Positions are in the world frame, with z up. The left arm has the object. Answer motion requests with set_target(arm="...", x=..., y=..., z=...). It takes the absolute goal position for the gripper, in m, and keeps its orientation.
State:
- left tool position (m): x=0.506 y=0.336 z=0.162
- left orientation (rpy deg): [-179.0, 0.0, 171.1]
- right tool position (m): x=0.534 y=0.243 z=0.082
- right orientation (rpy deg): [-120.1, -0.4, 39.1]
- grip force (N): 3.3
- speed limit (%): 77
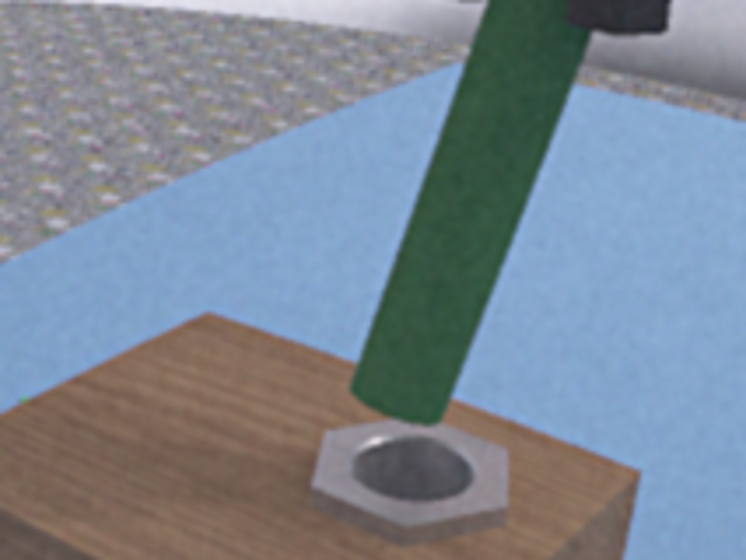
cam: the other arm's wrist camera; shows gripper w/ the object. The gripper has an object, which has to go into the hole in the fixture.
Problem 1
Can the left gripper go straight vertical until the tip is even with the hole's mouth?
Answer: set_target(arm="left", x=0.506, y=0.336, z=0.149)
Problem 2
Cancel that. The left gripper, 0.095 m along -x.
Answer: set_target(arm="left", x=0.411, y=0.336, z=0.162)
